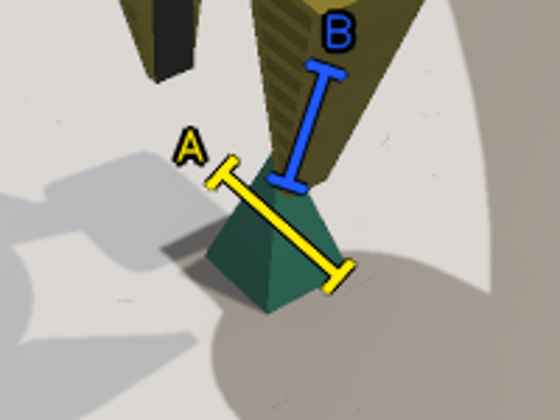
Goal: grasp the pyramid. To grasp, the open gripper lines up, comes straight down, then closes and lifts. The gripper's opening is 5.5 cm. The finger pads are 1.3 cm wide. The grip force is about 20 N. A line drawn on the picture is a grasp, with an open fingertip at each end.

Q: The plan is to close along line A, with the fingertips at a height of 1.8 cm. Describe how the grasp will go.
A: It's held firmly, and lifts cleanly.
